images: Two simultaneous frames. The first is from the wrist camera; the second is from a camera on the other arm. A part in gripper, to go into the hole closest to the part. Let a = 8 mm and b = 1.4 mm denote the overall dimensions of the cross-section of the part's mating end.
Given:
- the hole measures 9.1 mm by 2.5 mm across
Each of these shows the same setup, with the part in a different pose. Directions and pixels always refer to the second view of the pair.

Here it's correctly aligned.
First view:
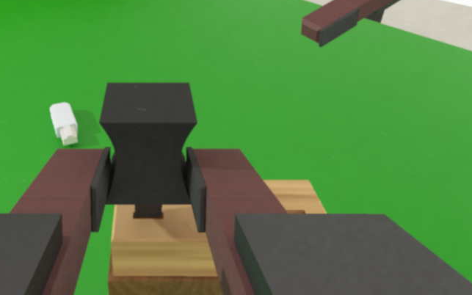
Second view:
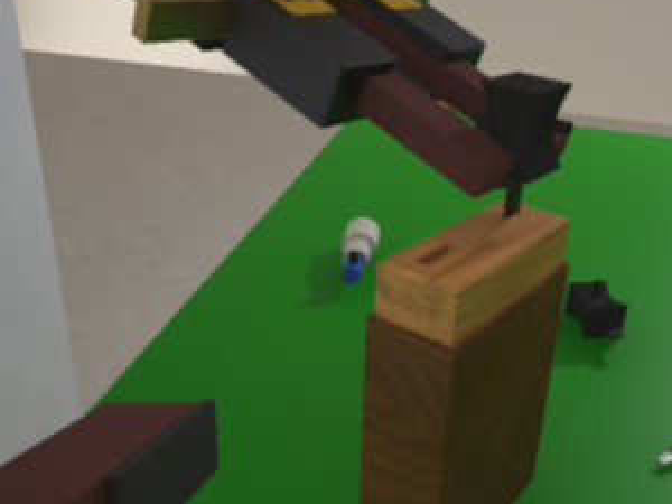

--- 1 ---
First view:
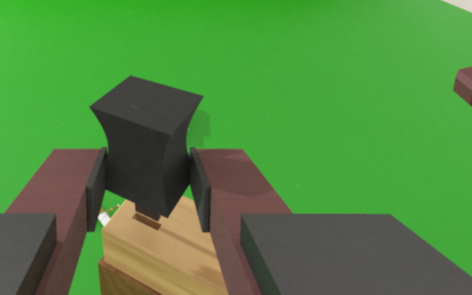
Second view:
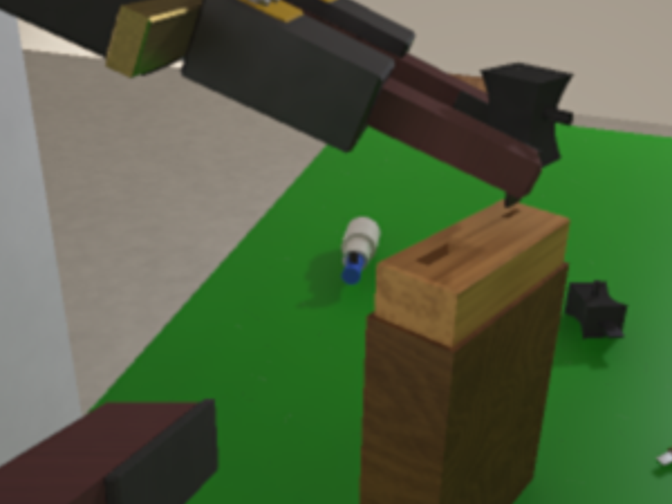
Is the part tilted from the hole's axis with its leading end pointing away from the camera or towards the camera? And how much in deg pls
0°
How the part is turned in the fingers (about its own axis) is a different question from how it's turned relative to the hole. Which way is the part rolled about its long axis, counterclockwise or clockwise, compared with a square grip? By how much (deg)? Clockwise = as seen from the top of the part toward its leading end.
clockwise, 30°
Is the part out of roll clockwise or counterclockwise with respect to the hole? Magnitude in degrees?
0°
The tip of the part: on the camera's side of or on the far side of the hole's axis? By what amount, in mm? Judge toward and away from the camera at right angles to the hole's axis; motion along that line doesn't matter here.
camera's side, 0.3 mm
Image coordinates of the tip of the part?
[511, 204]
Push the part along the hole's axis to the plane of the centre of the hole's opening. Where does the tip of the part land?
[510, 213]

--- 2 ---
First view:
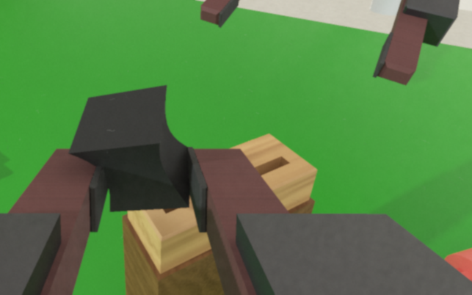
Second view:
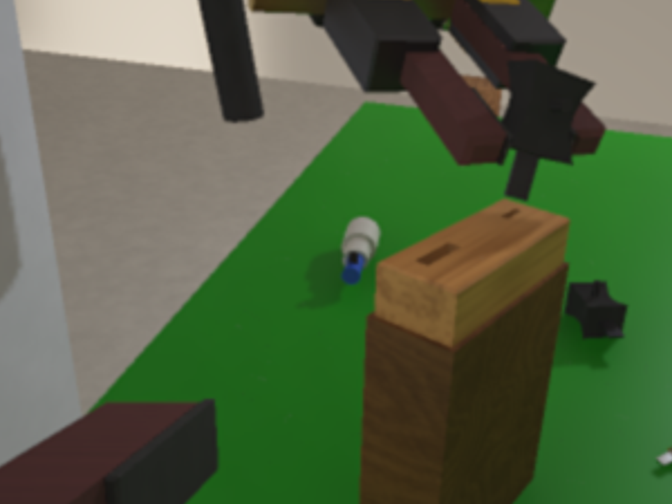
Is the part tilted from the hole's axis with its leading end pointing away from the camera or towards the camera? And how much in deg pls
towards, 19°
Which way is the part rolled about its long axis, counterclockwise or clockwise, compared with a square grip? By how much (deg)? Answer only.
clockwise, 7°
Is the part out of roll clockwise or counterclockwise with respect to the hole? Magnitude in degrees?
clockwise, 36°
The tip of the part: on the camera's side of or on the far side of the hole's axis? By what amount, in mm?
far side, 4.8 mm
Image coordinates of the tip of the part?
[515, 198]
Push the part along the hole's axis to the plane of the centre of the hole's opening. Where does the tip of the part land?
[514, 208]
